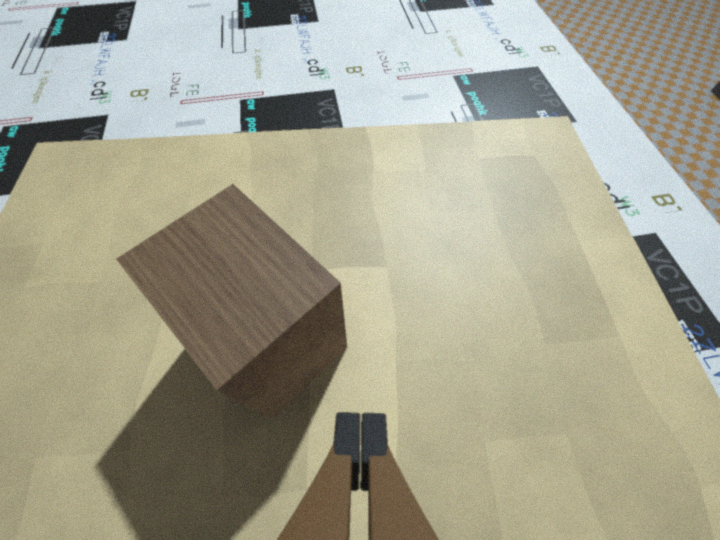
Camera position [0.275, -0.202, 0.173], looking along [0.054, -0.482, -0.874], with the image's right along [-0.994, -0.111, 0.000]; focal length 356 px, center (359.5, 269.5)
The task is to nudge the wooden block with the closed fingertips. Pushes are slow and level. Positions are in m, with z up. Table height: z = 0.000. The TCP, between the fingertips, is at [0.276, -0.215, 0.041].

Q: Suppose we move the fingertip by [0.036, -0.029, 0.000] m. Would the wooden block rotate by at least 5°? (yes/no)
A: no

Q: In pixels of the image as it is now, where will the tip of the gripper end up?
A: [276, 333]

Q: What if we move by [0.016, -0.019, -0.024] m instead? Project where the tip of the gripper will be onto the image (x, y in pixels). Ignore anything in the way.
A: [327, 379]

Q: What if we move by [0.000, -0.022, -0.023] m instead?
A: [366, 377]
